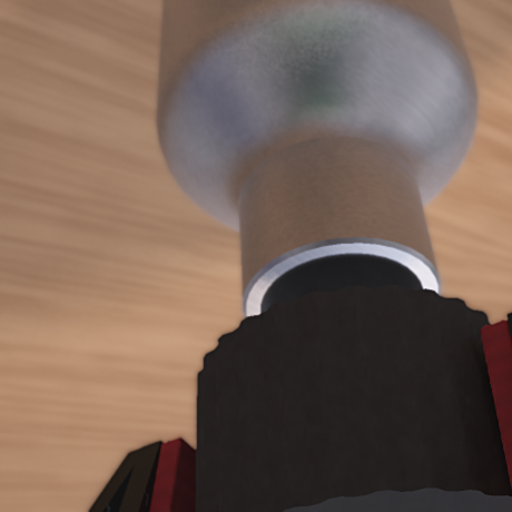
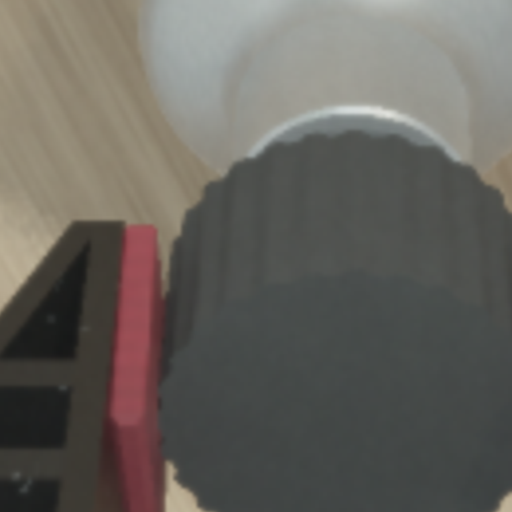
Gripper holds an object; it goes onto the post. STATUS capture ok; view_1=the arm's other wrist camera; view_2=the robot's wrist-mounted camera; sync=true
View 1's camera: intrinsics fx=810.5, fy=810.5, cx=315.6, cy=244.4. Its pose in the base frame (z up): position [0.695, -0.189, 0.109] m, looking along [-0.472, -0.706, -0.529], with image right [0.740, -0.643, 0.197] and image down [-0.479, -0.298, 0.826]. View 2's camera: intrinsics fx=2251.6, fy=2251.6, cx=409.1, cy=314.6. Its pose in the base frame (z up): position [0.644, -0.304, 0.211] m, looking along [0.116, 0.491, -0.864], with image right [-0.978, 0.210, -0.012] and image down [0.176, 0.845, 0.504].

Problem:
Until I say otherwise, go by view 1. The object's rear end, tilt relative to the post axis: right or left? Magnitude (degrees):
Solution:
0.0 degrees

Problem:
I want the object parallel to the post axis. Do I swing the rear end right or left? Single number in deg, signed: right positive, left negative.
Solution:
0.0
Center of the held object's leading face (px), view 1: (352, 378)
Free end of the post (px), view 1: (342, 305)
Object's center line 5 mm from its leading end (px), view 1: (361, 439)
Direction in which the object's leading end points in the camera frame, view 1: [-0.09, -0.76, 0.64]
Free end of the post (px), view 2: (352, 210)
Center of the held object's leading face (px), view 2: (350, 279)
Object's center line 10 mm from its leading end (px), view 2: (351, 382)
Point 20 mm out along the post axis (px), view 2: (354, 412)
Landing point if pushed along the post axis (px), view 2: (350, 213)
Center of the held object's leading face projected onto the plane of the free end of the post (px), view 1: (342, 303)
